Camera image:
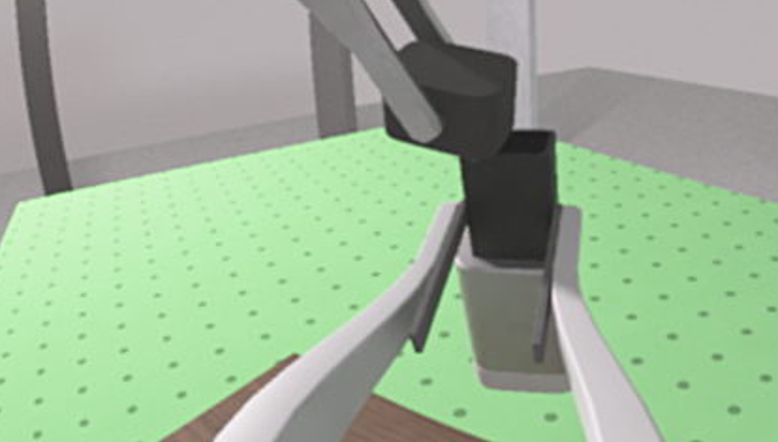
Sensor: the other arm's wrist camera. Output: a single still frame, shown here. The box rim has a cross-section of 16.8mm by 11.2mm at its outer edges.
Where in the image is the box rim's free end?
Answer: (507, 141)
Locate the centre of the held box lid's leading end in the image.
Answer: (450, 127)
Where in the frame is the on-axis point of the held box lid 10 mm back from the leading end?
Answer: (449, 79)
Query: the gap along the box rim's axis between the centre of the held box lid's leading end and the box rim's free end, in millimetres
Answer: 3 mm
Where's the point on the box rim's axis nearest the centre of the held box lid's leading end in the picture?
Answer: (506, 128)
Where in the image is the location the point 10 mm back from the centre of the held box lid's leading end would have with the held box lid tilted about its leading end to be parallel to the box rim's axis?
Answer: (444, 75)
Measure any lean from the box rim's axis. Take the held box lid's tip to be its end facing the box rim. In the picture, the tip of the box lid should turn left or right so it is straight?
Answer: right
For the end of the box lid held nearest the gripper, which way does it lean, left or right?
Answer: right
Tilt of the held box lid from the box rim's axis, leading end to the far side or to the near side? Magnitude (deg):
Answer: Far side, 11°
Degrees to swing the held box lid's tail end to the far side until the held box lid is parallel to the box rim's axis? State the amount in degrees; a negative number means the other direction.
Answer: 11
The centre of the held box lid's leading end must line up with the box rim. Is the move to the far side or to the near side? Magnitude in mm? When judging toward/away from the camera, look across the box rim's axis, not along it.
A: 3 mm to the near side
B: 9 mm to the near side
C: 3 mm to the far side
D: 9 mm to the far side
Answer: A
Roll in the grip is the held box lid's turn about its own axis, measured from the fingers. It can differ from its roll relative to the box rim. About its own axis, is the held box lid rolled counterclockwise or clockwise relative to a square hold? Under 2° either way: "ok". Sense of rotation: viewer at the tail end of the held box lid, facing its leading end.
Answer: Clockwise
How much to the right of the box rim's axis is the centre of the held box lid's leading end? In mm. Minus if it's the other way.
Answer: -10
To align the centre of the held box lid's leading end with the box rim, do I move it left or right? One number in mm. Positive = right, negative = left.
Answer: 10
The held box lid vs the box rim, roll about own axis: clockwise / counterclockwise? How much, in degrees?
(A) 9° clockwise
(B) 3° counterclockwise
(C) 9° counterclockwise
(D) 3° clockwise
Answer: A
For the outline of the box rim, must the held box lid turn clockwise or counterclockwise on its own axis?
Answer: Counterclockwise
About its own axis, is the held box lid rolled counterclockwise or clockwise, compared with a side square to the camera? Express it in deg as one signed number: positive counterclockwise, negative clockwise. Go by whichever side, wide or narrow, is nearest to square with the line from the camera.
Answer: -25
